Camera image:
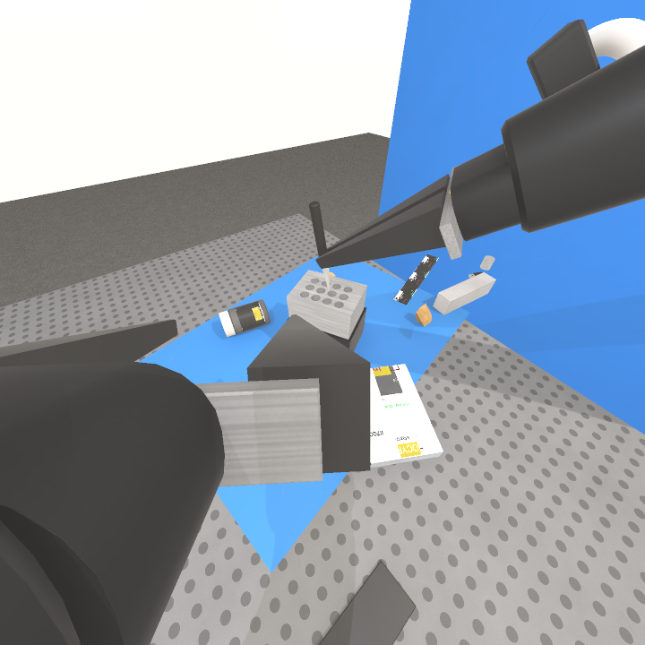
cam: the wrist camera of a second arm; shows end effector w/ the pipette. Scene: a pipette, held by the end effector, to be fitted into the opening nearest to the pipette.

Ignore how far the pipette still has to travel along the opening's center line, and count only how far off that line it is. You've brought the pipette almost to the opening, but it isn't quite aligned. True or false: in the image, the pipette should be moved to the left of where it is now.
True
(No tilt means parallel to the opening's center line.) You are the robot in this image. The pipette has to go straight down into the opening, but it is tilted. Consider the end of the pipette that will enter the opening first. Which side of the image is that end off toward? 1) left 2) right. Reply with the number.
2
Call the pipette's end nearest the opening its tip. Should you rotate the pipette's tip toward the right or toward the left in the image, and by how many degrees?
Toward the left, 8°
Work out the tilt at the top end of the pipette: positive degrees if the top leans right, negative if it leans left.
-8°
